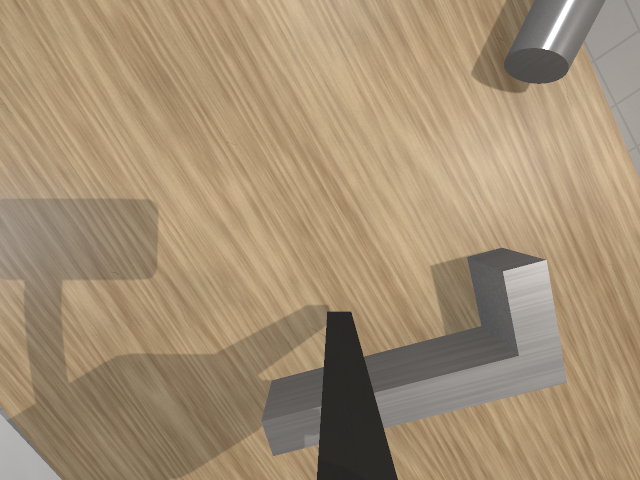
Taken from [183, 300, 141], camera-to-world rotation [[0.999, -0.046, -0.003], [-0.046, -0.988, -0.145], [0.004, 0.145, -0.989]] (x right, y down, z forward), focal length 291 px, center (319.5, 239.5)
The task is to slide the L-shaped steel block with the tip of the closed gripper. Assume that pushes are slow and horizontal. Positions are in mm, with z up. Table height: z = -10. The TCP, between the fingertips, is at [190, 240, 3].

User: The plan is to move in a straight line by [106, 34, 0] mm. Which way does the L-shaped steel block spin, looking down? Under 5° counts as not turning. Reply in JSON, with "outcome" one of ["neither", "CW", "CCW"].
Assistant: {"outcome": "CW"}
